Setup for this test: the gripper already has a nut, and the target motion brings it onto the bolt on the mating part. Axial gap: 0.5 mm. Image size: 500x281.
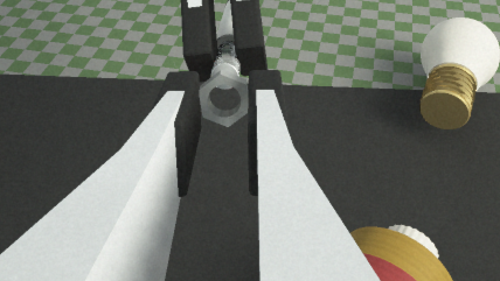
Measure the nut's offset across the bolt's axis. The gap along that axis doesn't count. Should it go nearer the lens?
Yes
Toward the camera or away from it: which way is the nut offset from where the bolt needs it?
Away
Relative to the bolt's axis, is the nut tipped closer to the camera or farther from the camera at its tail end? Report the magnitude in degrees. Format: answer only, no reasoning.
2.9° closer
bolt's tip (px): [224, 76]
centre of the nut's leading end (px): [225, 94]
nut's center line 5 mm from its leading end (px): [224, 99]
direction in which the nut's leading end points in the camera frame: [0.02, -0.18, 0.98]
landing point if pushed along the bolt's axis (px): [225, 94]
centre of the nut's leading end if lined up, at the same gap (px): [224, 77]
